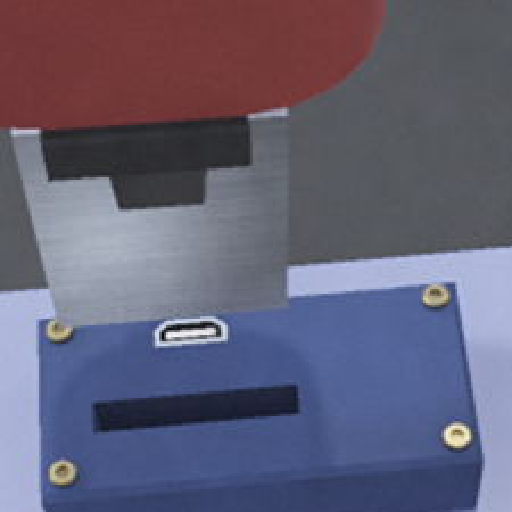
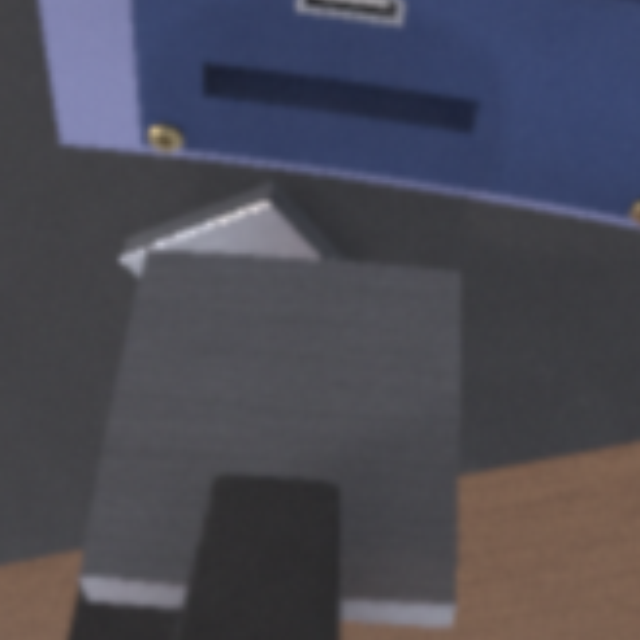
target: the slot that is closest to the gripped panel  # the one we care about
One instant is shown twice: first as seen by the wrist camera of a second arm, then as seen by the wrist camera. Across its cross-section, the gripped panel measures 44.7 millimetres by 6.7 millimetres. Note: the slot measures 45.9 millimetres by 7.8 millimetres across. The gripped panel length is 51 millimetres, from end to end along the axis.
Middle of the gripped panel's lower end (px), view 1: (172, 304)
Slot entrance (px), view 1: (195, 408)
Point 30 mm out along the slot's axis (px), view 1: (179, 330)
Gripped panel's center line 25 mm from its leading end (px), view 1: (162, 218)
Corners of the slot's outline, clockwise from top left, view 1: (92, 402), (297, 383), (300, 413), (93, 433)
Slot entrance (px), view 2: (339, 96)
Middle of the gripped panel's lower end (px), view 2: (302, 272)
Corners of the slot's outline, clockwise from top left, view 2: (202, 62), (481, 101), (472, 134), (203, 96)
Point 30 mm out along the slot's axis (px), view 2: (312, 230)
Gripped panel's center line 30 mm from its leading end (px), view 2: (281, 451)
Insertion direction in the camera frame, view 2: [0.08, -0.89, 0.44]
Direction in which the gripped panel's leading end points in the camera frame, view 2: [0.03, -0.88, 0.47]
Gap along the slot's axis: 38.2 mm
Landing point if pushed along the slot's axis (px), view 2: (338, 95)
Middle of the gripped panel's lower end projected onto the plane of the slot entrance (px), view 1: (194, 407)
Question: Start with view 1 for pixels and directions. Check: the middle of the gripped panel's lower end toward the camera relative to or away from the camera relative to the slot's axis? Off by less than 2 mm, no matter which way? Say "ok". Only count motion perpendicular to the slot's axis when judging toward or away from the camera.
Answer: ok
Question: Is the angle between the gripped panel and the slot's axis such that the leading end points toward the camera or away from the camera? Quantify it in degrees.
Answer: Toward, 1°
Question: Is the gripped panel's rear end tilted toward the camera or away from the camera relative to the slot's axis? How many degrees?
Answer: Away, 1°
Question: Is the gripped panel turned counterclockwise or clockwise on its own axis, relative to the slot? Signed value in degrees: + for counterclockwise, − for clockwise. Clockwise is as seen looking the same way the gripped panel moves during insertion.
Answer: 2
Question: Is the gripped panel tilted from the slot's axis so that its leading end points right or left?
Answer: Left
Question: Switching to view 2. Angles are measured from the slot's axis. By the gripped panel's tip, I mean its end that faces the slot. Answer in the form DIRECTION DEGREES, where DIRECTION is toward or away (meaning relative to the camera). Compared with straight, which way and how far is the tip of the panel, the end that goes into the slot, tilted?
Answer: away 2
